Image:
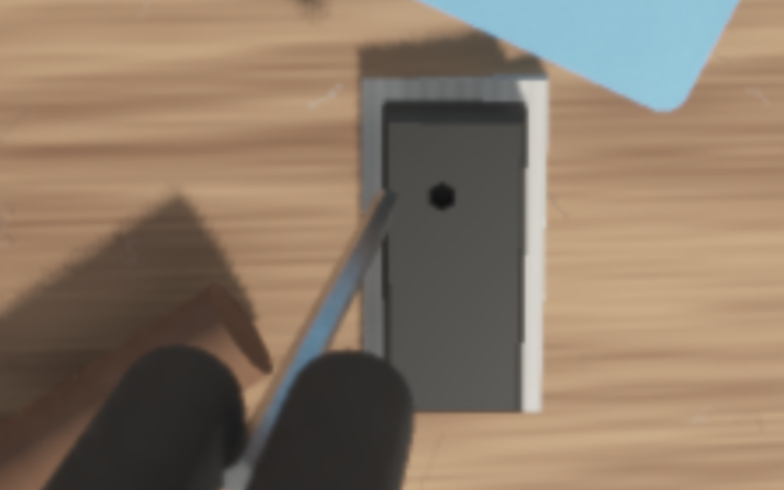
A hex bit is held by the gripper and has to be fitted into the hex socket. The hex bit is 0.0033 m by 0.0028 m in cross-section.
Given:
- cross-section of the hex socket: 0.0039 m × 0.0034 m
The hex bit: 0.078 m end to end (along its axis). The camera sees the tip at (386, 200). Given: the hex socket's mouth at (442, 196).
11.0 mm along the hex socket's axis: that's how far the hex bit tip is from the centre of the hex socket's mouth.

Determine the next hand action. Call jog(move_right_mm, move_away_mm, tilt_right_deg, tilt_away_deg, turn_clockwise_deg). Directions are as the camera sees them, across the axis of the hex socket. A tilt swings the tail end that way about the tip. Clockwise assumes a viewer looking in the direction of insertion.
jog(6.7, 2.9, 6, 4, 0)

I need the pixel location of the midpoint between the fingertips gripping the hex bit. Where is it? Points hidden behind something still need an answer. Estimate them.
(268, 410)

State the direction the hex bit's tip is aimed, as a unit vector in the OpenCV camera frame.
[0.09, -0.20, 0.98]

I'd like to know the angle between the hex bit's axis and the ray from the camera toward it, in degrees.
17 deg

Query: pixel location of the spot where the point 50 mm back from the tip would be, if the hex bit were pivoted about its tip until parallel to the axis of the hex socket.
(363, 390)

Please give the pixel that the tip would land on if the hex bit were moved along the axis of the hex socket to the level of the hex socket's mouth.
(390, 171)
